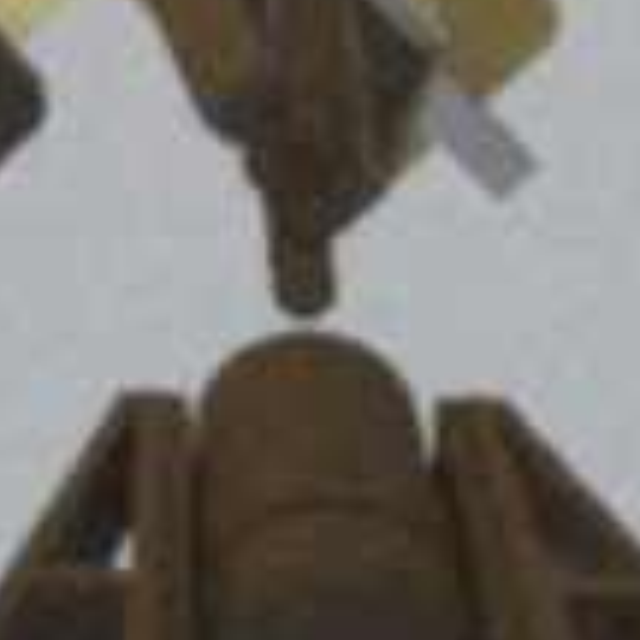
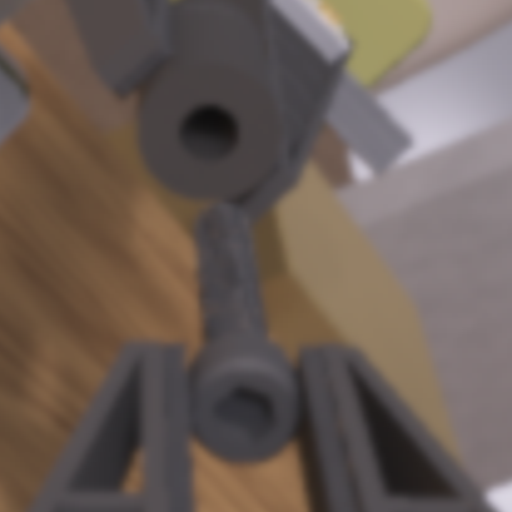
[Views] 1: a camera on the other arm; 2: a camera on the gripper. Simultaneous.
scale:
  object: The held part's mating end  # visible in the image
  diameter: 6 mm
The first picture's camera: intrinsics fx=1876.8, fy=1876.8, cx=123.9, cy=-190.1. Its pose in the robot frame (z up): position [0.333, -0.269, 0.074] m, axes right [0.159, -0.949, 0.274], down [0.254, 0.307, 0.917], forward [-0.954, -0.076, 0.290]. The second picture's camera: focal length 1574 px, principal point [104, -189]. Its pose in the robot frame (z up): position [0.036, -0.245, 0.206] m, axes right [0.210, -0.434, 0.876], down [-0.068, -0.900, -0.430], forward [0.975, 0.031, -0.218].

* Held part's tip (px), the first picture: [305, 291]
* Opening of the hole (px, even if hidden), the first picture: [305, 438]
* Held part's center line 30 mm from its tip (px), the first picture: [286, 163]
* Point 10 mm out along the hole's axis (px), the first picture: [297, 373]
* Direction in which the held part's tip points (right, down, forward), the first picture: [-0.03, 0.18, -0.98]
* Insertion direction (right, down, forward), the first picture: [-0.03, 0.18, -0.98]
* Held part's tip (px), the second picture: [221, 228]
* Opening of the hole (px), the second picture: [209, 133]
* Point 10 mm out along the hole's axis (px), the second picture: [213, 165]
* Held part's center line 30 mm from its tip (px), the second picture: [240, 377]
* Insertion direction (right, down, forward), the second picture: [0.02, -0.15, 0.99]
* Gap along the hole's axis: 23 mm
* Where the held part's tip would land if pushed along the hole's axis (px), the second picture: [211, 146]
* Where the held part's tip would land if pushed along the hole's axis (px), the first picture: [325, 426]

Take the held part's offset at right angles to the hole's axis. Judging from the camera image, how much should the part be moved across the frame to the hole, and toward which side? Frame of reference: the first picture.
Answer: 2 mm toward the left

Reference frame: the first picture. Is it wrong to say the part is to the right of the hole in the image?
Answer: No

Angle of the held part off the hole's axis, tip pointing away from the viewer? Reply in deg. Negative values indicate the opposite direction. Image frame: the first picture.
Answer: 0.0

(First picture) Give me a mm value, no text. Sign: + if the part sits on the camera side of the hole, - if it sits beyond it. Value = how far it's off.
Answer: 1

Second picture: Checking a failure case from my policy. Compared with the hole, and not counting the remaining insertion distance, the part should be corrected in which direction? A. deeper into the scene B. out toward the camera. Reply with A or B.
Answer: B

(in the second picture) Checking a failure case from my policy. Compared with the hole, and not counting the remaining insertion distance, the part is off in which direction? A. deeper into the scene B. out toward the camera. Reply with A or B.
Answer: A
